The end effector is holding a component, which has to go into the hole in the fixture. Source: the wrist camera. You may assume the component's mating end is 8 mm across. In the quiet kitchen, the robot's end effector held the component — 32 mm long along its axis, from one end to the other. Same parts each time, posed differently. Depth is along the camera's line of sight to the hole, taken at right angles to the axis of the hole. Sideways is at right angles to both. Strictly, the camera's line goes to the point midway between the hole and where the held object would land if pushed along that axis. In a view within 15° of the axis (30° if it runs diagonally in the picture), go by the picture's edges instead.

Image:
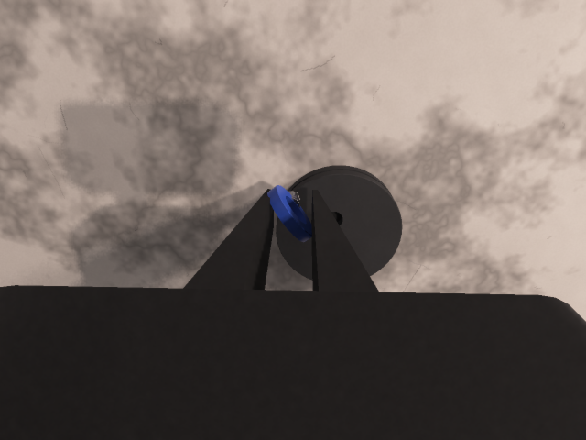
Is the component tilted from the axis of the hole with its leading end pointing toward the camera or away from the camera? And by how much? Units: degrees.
Away, 5°

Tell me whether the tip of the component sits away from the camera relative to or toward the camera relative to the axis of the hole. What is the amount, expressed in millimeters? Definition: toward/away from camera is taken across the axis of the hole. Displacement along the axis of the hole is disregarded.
Toward, 12.4 mm

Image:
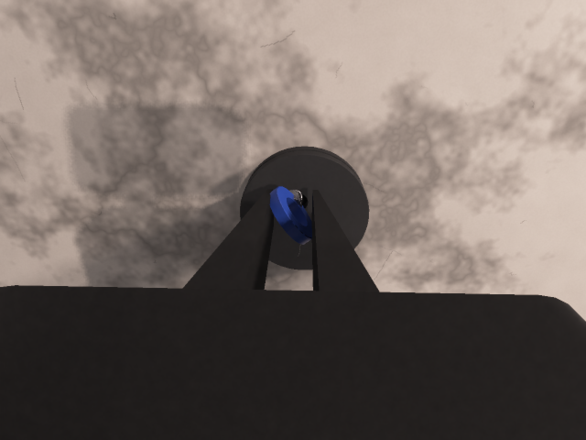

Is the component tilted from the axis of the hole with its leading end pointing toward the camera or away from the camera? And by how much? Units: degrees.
0°

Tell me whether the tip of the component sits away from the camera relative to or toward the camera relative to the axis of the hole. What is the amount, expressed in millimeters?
Toward, 2.7 mm

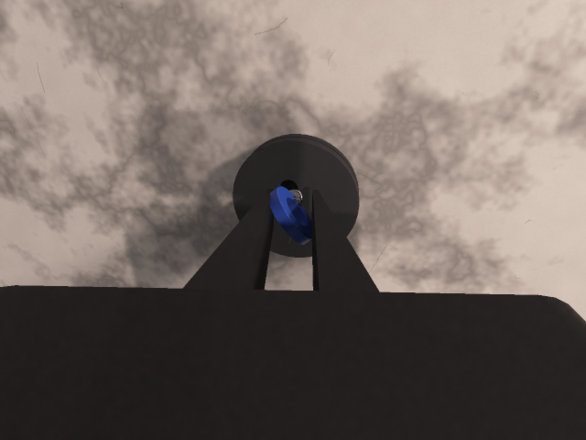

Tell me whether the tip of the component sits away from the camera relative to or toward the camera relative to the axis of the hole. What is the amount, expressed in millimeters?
Away, 0.7 mm

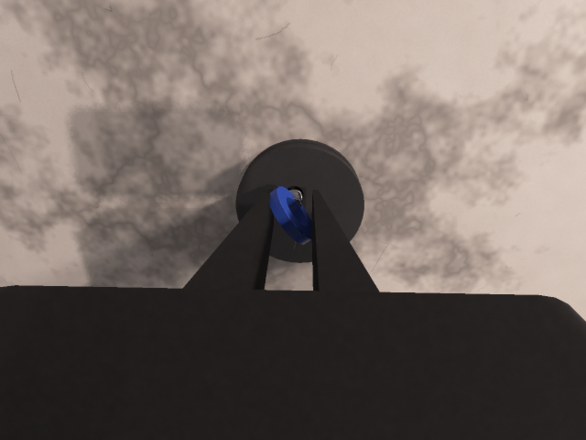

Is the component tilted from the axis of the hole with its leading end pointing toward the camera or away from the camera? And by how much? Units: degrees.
0°

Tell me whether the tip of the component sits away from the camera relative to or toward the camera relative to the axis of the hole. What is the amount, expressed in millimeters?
0.0 mm

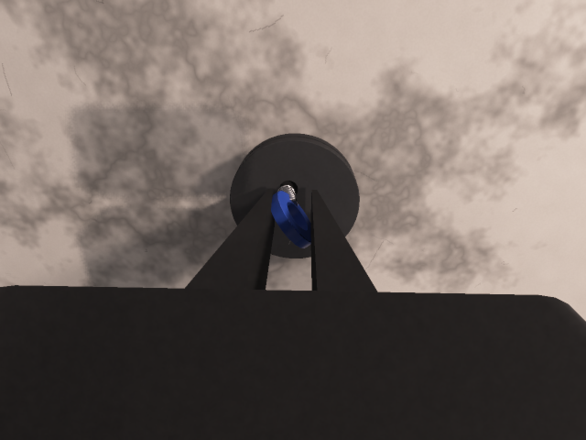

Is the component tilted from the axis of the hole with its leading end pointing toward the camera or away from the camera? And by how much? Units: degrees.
Toward, 14°

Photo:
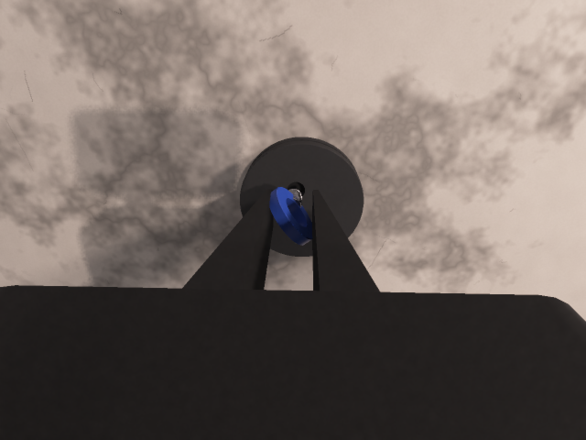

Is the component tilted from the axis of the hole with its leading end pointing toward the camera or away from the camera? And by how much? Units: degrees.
Toward, 2°

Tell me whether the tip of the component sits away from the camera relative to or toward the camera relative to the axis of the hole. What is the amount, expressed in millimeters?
Toward, 0.9 mm

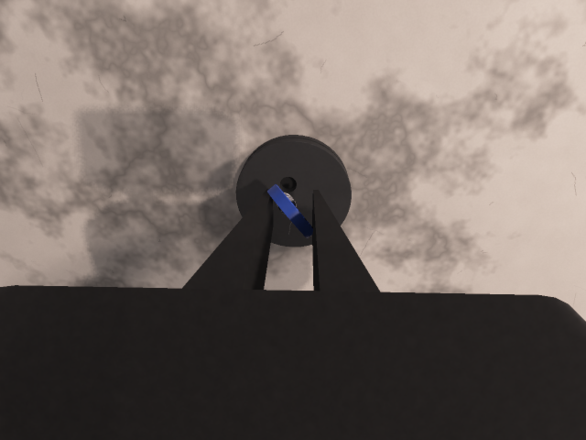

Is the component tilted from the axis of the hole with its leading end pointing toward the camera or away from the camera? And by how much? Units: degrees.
Away, 13°

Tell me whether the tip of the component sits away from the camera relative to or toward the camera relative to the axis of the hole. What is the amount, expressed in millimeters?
Toward, 0.9 mm

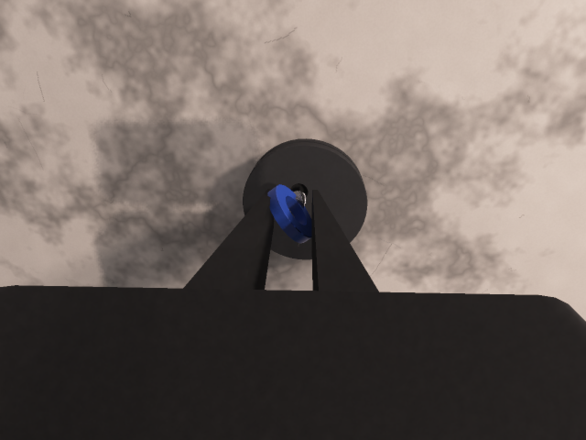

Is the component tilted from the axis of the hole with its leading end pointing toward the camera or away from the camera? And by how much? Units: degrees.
Away, 2°

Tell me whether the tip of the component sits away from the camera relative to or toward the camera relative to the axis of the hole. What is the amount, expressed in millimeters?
0.0 mm
